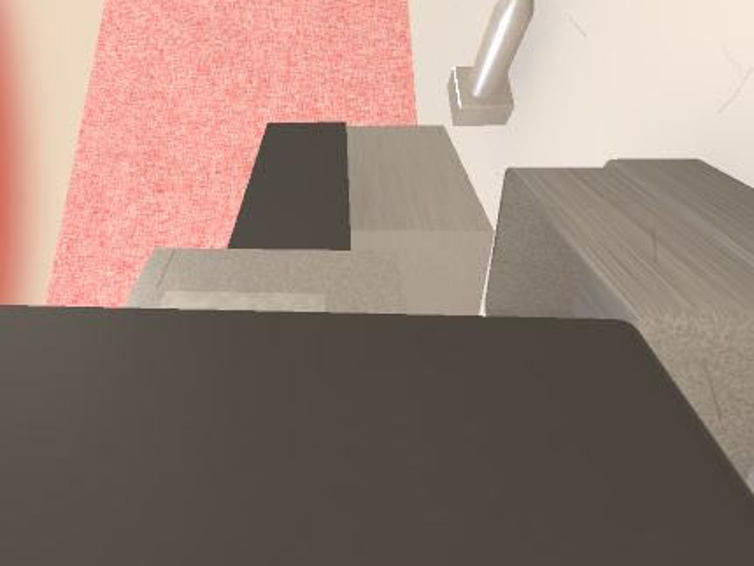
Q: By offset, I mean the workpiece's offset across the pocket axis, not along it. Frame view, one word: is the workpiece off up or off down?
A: up

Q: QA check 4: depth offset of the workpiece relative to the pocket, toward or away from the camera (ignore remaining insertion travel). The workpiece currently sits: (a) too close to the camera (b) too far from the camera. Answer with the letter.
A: b
